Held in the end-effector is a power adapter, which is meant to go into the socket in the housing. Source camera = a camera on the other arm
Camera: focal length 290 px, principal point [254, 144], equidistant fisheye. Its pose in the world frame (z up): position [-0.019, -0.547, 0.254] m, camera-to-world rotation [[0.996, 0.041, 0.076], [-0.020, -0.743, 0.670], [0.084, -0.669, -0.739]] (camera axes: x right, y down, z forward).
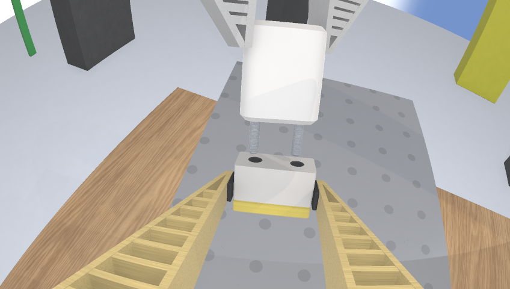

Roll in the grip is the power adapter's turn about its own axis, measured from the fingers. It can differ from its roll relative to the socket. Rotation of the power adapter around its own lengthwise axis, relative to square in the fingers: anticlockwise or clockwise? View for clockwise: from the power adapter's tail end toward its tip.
clockwise
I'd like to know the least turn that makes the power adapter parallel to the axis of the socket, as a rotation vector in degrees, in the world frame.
[0, 0, 0]
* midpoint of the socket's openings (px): [276, 161]
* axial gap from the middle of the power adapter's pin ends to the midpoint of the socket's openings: 3.9 mm
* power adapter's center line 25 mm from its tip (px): [279, 98]
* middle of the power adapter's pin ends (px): [274, 153]
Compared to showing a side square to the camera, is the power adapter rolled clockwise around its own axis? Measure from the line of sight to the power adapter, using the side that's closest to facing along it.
no
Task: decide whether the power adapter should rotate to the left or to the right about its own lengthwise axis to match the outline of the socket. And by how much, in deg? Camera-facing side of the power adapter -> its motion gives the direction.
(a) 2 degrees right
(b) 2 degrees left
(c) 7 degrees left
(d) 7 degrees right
c
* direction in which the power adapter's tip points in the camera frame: [-0.07, 0.94, 0.34]
